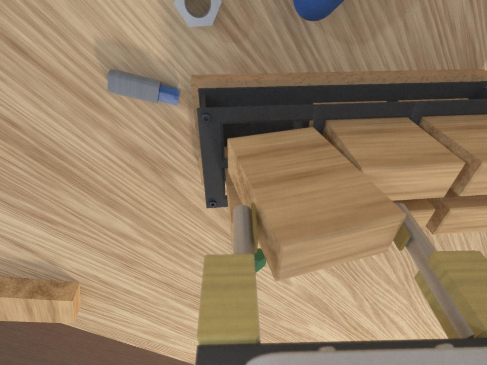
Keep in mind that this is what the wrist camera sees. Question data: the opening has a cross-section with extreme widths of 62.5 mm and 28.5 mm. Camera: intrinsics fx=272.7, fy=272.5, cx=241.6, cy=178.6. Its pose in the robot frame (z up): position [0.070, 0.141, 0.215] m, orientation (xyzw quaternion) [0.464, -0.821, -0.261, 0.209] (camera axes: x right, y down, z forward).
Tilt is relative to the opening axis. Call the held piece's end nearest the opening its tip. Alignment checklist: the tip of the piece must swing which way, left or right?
right

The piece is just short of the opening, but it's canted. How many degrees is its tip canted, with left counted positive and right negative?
+10.3°

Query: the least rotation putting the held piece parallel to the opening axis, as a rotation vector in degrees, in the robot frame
[-10, 5, 0]

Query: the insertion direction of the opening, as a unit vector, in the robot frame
[0.00, 0.00, -1.00]

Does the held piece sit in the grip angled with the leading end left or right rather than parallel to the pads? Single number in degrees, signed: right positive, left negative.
-14.9

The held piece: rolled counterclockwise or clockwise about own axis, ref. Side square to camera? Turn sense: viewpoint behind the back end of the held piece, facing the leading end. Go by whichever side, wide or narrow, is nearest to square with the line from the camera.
Clockwise

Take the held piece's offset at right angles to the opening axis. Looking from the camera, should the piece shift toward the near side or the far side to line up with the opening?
Near side

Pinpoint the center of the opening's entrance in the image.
(268, 141)

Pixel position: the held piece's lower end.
(269, 148)

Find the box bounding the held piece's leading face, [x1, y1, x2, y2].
[228, 127, 310, 169]

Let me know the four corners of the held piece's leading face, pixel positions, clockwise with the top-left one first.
(228, 139), (310, 127), (305, 157), (229, 169)

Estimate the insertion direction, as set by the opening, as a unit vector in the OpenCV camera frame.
[-0.10, -0.62, 0.78]

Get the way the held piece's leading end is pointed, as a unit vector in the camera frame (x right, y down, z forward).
[-0.28, -0.59, 0.75]

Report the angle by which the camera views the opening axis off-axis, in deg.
32.8°

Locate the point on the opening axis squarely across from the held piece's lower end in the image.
(270, 146)

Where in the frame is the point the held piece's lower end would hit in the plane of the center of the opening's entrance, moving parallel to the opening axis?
(268, 143)

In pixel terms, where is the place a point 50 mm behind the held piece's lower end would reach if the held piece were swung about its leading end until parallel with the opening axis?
(286, 198)
